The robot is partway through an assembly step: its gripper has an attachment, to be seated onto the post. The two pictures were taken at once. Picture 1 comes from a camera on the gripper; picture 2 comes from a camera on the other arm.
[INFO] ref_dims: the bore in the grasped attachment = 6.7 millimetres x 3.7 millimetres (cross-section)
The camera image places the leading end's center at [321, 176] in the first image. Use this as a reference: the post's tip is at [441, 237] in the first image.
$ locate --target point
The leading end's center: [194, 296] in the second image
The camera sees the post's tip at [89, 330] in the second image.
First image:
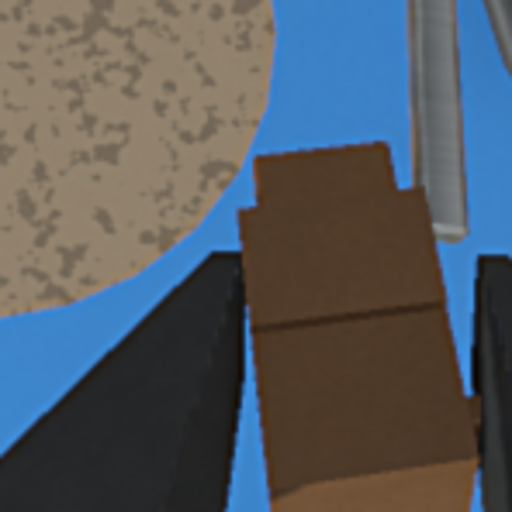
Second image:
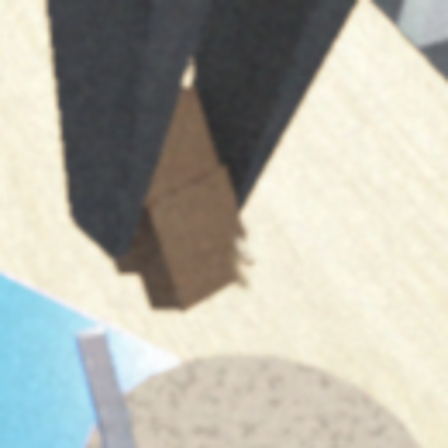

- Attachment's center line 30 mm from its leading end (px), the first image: [365, 449]
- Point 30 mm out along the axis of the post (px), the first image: [452, 498]
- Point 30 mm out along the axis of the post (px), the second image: [47, 172]
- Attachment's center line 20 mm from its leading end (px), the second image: [159, 191]
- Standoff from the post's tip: 2.3 mm
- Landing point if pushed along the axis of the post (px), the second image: [197, 308]
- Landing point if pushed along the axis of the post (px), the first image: [321, 158]
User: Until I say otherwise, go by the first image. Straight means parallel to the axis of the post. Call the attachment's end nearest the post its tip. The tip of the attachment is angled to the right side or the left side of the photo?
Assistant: It is angled to the left side.
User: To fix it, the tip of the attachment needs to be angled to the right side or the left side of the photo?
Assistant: It needs to be angled to the right side.
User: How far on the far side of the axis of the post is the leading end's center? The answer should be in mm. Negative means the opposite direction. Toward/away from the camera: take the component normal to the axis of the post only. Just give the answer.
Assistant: -16.6
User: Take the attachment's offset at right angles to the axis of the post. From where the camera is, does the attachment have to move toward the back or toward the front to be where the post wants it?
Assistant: back
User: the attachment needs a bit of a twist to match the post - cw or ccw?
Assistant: cw
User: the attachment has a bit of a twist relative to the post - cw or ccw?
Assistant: ccw
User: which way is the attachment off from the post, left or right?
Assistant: left
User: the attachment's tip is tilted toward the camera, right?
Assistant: no
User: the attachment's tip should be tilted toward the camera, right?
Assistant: yes
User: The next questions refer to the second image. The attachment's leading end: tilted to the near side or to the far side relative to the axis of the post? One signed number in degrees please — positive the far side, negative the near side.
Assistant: 7
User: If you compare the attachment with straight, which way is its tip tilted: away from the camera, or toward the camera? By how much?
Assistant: Away from the camera, 7 degrees
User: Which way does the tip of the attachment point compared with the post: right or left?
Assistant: Right
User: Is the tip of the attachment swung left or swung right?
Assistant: It's swung right.
